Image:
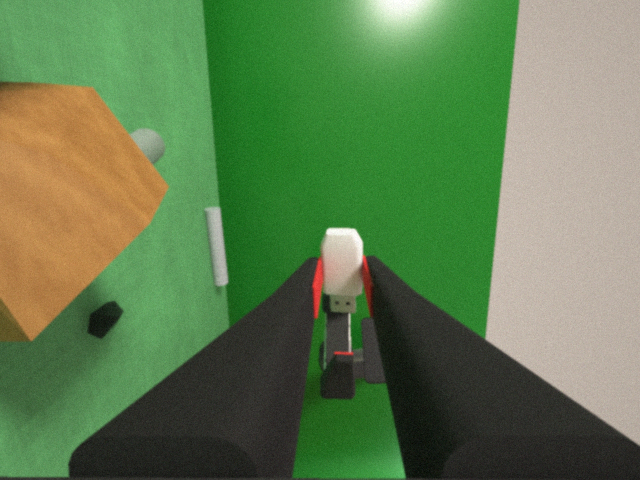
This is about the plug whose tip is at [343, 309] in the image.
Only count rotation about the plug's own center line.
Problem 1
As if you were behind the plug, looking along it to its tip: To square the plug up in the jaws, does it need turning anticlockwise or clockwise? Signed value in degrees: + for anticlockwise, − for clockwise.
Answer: 7.3

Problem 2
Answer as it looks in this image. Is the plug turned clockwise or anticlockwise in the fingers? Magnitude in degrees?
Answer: clockwise, 7.3 deg
